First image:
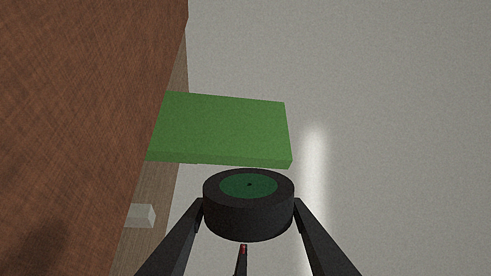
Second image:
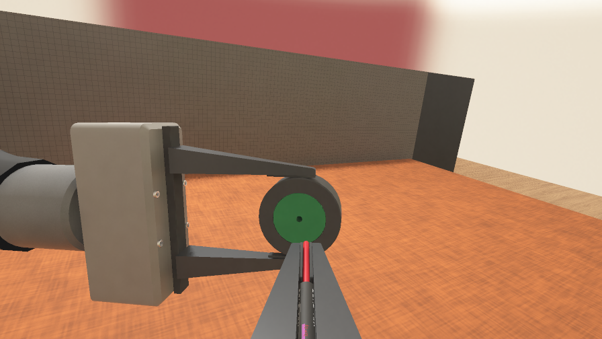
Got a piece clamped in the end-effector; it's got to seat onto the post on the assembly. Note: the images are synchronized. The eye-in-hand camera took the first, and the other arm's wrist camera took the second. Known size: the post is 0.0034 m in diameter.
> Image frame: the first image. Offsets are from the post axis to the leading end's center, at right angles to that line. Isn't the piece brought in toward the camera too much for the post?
Yes

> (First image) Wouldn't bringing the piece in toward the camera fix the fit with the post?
No

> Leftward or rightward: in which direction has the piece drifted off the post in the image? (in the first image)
Rightward

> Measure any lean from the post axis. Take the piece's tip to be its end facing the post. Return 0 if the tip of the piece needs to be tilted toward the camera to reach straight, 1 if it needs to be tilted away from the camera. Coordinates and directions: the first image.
1

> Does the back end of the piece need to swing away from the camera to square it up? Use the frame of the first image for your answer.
No

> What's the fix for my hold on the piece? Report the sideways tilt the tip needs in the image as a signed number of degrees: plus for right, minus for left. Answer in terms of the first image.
-5°

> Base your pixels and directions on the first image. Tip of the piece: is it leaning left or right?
Right.
